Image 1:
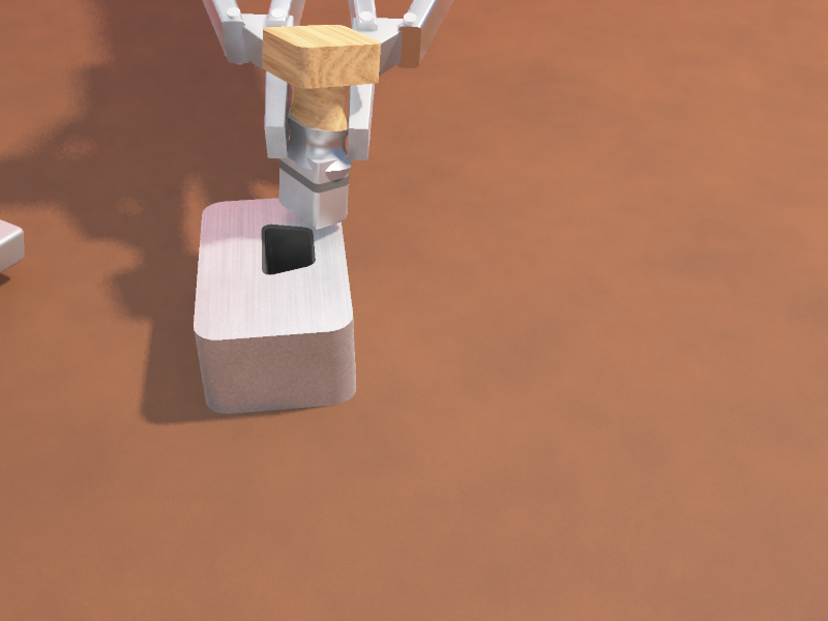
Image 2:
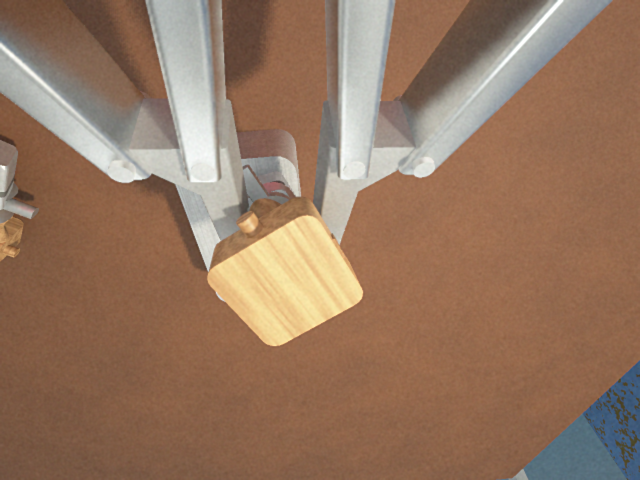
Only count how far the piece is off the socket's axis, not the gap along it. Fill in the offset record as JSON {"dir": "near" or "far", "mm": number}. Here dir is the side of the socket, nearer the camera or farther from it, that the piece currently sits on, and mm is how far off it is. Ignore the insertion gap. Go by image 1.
{"dir": "far", "mm": 15.2}

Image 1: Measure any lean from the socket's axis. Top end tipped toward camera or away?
away

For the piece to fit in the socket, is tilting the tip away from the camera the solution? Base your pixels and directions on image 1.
Yes

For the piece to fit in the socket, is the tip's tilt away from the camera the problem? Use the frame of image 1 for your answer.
No

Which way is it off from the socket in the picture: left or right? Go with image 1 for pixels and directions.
Right

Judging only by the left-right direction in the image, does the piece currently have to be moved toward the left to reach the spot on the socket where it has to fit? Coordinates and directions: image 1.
Yes

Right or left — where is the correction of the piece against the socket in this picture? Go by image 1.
Left

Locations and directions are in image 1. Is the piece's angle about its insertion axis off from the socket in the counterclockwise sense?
Yes.

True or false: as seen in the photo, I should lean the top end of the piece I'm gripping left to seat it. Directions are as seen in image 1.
True
